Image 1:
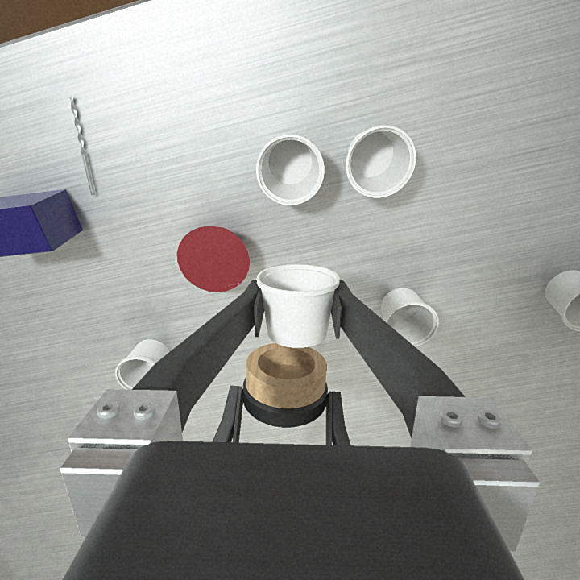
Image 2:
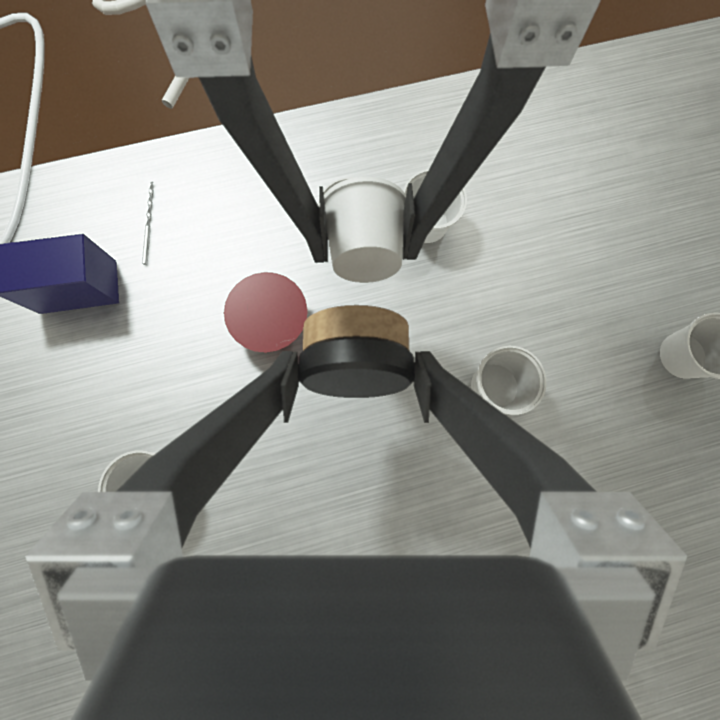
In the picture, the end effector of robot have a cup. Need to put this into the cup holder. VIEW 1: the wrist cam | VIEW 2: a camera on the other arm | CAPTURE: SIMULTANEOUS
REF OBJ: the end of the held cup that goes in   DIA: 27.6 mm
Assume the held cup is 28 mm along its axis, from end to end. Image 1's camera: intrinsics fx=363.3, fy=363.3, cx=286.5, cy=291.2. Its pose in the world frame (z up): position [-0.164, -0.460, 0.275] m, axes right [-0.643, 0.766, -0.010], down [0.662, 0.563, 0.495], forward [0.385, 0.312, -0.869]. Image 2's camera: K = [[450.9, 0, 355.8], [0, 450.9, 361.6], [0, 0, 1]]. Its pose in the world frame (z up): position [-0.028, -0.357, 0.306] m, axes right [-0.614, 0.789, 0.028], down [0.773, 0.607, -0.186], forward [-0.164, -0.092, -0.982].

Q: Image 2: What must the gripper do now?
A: Tilt the cup's back end 2 degrees to the right, pivoting on its leading end. Shift the cup 4.4 mm to the left and 9.1 mm further from the camera. Then guide it straight in.
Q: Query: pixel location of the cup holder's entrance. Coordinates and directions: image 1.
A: (286, 362)
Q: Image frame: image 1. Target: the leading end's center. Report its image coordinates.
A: (297, 332)
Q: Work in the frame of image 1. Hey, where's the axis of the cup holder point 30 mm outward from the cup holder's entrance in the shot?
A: (289, 308)
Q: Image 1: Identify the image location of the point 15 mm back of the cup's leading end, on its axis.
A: (297, 303)
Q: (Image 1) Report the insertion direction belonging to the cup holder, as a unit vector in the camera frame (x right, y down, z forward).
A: [-0.04, 0.93, 0.37]
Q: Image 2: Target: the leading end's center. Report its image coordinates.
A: (367, 265)
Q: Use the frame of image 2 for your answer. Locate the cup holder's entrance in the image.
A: (356, 327)
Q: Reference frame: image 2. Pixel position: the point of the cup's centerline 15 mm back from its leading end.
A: (365, 233)
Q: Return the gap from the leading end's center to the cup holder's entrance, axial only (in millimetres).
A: 22.3
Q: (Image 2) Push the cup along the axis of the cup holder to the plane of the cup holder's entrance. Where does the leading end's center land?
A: (367, 317)
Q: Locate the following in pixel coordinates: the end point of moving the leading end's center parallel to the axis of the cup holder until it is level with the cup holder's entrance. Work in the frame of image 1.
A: (294, 373)
